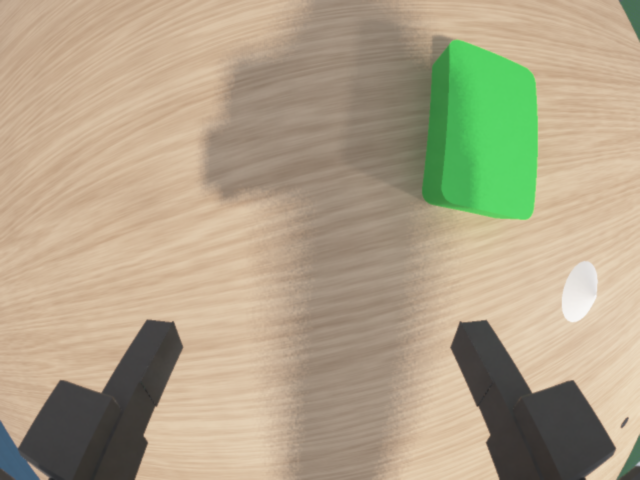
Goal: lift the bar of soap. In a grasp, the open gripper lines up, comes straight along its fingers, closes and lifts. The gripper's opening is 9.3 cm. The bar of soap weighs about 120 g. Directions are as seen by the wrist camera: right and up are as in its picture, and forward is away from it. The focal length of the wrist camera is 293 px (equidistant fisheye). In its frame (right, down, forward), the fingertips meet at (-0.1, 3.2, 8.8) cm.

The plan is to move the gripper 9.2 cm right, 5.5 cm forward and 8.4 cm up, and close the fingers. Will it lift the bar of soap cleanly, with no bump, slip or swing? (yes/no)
yes

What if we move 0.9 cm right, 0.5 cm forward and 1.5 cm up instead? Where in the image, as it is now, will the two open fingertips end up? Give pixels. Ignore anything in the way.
(206, 290) and (473, 288)

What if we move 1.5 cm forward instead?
(196, 322) and (438, 323)

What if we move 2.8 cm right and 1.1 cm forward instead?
(264, 330) and (502, 319)

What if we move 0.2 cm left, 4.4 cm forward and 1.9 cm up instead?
(215, 267) and (412, 268)
